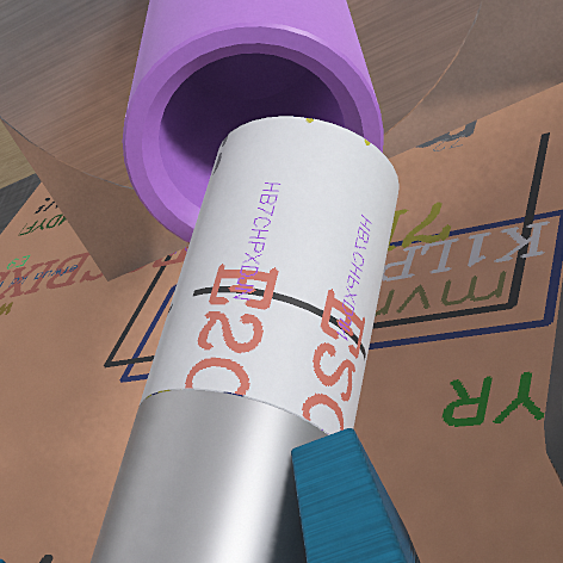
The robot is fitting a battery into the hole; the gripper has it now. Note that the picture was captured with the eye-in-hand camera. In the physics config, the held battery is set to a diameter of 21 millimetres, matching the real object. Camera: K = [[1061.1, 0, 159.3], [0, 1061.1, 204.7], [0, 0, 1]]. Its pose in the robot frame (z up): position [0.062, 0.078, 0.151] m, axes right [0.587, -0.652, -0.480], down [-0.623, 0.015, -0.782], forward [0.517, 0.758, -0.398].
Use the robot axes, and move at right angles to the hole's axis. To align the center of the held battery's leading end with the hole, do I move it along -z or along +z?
+z

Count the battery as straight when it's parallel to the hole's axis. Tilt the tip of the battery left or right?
Left

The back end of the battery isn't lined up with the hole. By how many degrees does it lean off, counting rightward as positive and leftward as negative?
-16°

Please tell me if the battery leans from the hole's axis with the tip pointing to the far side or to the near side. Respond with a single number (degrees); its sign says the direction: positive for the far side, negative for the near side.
-26

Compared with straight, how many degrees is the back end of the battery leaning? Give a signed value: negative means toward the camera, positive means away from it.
+26°

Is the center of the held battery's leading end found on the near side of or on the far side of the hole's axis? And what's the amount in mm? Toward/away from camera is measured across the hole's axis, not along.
near side, 1 mm

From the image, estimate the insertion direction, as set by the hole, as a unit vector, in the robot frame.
[0.79, 0.62, 0.00]

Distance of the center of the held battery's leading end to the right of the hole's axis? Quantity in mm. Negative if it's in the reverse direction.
6

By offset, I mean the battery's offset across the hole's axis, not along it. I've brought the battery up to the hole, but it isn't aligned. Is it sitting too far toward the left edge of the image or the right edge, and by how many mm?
The right edge, 6 mm

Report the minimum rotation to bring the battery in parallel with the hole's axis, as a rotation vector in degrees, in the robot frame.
[-11, 14, 25]

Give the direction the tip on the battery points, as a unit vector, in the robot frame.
[0.93, 0.21, 0.29]

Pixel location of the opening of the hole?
(252, 148)

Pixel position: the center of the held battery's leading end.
(307, 173)

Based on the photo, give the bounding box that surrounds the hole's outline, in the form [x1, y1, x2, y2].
[158, 59, 347, 229]

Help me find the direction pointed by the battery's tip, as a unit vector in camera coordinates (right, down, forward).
[0.27, -0.80, 0.53]

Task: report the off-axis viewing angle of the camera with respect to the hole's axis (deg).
26 degrees

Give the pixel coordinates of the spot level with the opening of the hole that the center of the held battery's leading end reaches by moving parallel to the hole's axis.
(301, 136)
